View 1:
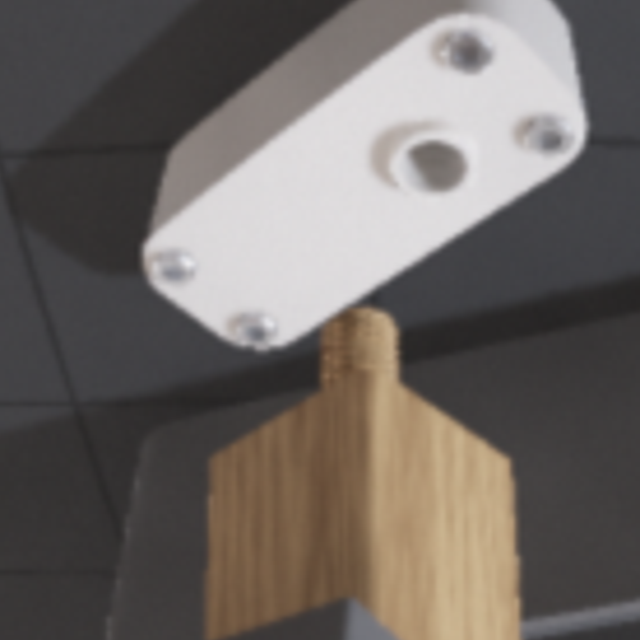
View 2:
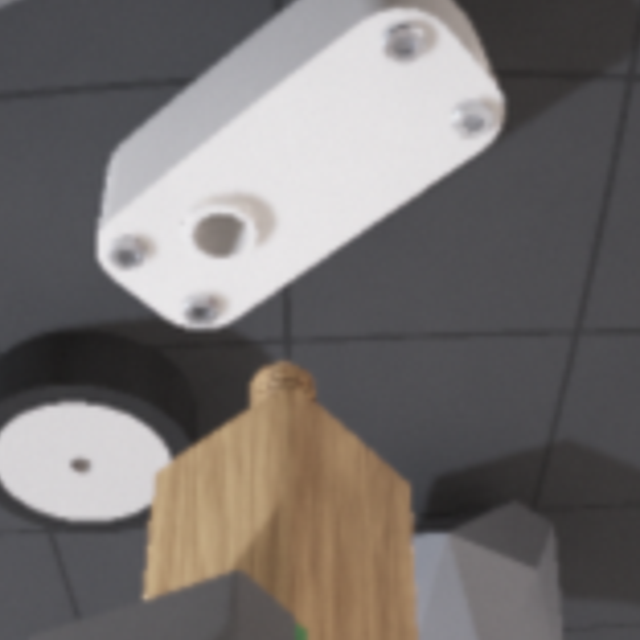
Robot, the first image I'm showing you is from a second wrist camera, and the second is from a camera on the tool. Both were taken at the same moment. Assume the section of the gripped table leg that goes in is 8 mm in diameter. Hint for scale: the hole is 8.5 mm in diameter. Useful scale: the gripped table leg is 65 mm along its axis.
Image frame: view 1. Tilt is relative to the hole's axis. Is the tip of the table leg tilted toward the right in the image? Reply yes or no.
no

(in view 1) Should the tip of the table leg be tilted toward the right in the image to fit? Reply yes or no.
yes

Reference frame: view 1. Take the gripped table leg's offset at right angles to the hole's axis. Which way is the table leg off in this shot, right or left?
It's off to the left.

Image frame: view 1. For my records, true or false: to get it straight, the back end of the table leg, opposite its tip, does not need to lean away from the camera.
True

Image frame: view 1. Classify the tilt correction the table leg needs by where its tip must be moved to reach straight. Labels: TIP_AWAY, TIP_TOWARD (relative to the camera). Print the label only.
TIP_AWAY
